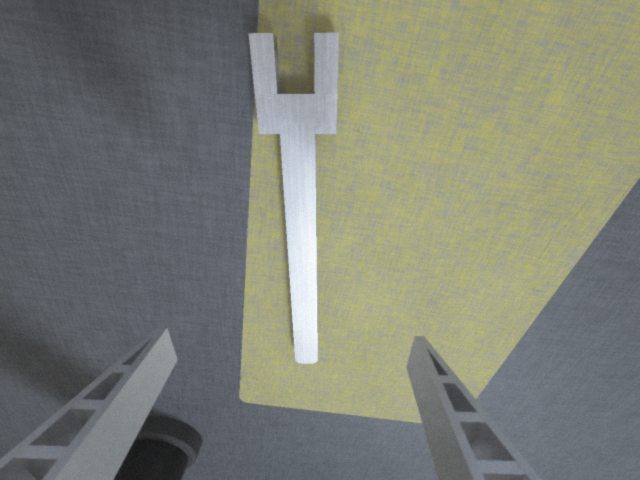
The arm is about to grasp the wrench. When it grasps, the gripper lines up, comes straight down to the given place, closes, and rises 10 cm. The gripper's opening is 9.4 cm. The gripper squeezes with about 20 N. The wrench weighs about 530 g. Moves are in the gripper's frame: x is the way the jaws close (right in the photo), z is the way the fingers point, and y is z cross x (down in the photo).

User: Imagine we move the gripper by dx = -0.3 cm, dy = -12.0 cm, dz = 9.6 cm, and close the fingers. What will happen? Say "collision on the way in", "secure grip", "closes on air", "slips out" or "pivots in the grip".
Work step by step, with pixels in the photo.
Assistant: Open fingertips: [208, 23] and [393, 29]
Their height above the table: 0.7 cm
Way in: clear.
The fingers overlap it by 0.5 cm from their tips.
Width at the pads: 4.4 cm
Once gripped, the pads press on it head-on.
Weight: about 530 g
Center of mass: [302, 229], 11.0 cm horizontally from the middle of where it's gripped
That's more twist than the pads can resist.
Answer: pivots in the grip

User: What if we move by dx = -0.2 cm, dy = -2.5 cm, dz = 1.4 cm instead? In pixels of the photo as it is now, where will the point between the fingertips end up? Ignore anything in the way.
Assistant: [290, 275]
